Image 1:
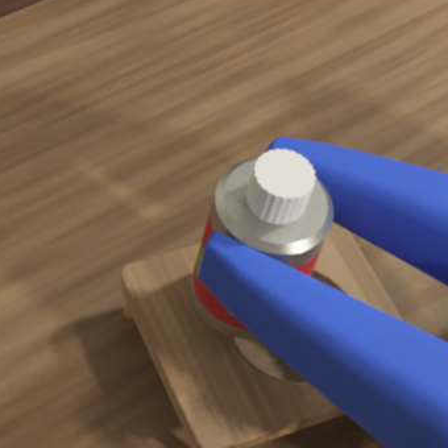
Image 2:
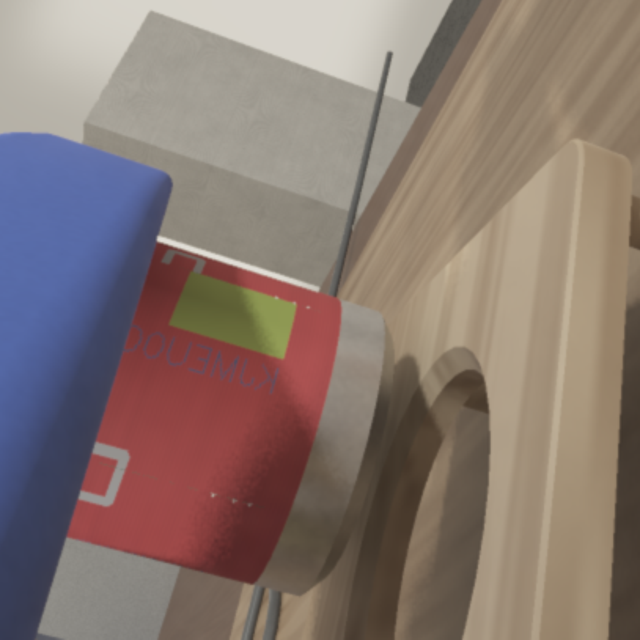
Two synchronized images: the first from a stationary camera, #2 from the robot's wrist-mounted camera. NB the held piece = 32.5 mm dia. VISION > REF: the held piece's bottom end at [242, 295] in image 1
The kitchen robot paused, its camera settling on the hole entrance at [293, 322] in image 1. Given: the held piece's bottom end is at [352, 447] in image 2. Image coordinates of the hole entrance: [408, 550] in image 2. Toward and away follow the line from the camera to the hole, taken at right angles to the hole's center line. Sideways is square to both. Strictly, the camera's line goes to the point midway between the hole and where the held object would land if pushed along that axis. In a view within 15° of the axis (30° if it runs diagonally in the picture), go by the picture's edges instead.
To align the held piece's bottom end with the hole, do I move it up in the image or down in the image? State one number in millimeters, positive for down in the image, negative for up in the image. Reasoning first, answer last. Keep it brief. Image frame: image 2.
Leading end at [352, 447], hole at [408, 550]
Gap along the axis ≈ 5.5 mm
Pushed straight in, it lands at [394, 459]
Its miss has a component of 83.1 px up in the image
Scale that way ≈ 9.84 px/mm
Offset = 83.1 / 9.84 = 8.4 mm
Answer: +8.4
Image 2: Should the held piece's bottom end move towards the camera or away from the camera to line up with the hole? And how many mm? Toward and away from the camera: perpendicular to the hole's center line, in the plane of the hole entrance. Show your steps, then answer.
Image 2: leading end at [352, 447], hole at [408, 550]
Image 1: leading end at [242, 295], hole at [293, 322]
Let g be the gap along the axis, d the offset away from image 2's camera, and s the offset downward in image 2
s ≈ -8.4 mm
In image 2 it looks 9.3 mm out along the axis: 0.96 g + 0.28 d + 0.01 s = 9.3
In image 1 it looks -16.9 mm across the axis (right is positive): -0.81 d + 0.59 s = -16.9
Solving: g = 5.5 mm, d = 14.7 mm
Answer: towards, 14.7 mm
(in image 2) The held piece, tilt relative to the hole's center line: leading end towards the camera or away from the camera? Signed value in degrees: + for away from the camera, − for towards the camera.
0
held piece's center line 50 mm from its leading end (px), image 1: [275, 199]
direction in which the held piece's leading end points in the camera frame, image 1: [-0.08, 0.62, 0.78]
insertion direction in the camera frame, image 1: [-0.08, 0.62, 0.78]
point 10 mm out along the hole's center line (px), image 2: [316, 525]
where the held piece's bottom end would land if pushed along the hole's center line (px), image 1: [239, 304]
